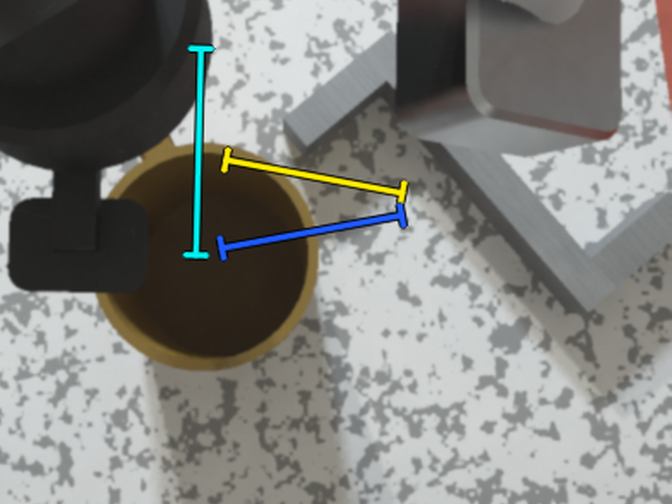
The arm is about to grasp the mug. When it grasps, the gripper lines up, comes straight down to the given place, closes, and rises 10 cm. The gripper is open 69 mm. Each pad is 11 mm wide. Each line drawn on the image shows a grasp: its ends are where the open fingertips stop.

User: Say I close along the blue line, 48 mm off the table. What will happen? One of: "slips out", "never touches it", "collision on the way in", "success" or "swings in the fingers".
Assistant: success
